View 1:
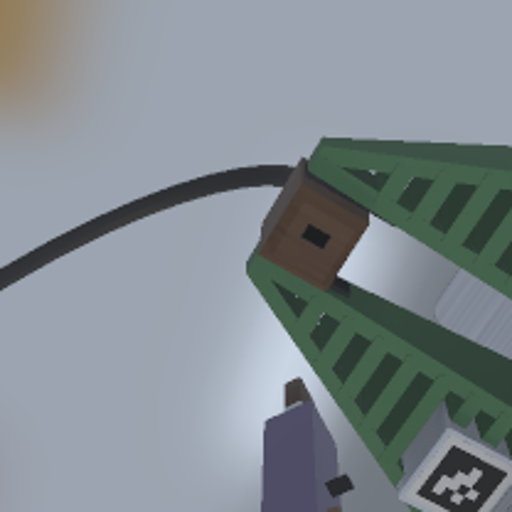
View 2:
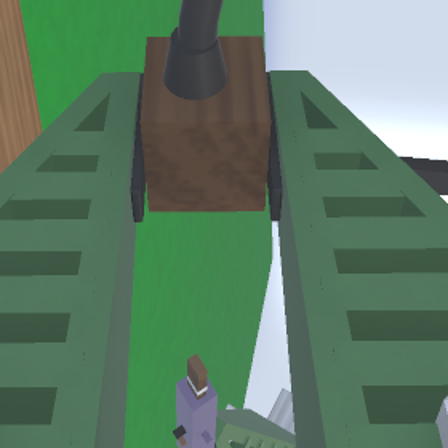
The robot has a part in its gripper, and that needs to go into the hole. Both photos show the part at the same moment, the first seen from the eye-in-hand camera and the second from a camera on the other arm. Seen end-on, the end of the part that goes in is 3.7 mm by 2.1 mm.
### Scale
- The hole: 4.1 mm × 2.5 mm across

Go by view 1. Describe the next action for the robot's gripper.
Twist the part 33 degrees anticlockwise, as seen from its tail end. Shift the part 2 mm to the right and 2 mm away from the viewer. Then guide it straight in.
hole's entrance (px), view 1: (316, 236)
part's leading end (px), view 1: (299, 392)
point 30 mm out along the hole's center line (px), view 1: (316, 306)
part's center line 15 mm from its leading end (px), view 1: (301, 454)
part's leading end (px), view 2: (197, 364)
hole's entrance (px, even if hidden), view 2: (197, 173)
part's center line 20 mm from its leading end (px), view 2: (196, 411)
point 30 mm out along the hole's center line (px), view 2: (200, 291)
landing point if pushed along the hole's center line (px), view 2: (190, 155)
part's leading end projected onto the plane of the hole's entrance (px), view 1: (304, 223)
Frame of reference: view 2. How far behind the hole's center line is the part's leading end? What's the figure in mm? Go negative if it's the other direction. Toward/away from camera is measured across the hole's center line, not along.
3
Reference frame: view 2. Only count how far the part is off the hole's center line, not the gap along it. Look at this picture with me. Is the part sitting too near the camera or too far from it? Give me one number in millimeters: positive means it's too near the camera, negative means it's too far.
-3 mm
